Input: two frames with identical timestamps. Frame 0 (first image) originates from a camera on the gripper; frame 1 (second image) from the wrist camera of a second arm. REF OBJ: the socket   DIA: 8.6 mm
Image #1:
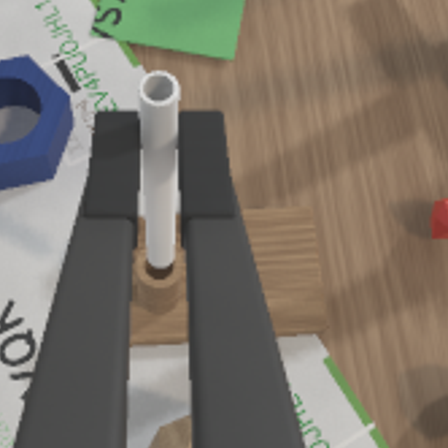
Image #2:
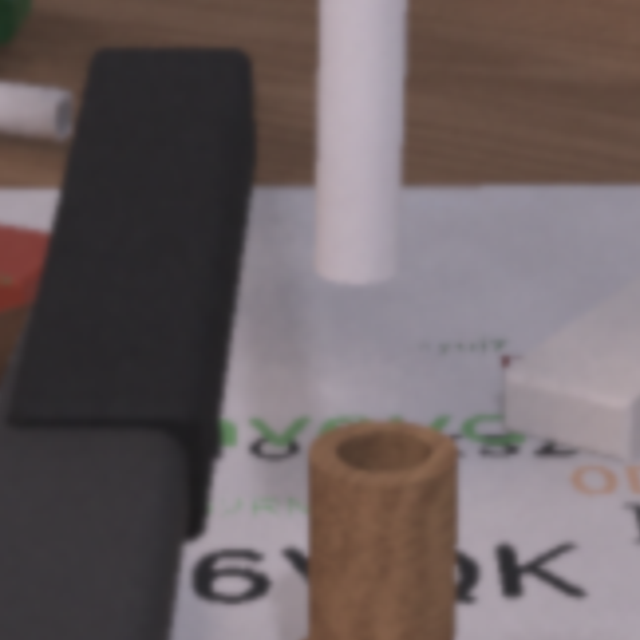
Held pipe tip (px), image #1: (160, 254)
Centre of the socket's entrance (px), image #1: (159, 265)
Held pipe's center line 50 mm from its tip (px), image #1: (159, 174)
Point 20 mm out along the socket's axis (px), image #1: (159, 241)
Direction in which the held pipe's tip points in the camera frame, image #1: [0.01, 0.49, 0.87]
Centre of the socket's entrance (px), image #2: (383, 451)
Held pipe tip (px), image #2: (356, 268)
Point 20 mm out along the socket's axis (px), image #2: (386, 240)
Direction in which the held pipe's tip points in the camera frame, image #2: [-0.04, 0.95, 0.30]
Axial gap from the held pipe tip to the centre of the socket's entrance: 17.0 mm
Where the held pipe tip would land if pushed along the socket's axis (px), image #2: (354, 446)
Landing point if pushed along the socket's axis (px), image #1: (160, 274)

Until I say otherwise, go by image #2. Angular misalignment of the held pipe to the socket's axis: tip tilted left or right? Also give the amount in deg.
Left, 1 degree

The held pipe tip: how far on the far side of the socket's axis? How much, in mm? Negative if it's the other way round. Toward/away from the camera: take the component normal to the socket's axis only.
1.0

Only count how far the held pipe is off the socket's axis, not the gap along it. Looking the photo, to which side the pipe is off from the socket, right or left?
Left

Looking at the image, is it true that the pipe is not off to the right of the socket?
Yes

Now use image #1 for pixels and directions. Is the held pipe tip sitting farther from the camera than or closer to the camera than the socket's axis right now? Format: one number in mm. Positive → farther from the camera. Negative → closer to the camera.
-2.7

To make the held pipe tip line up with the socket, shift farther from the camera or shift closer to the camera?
Farther
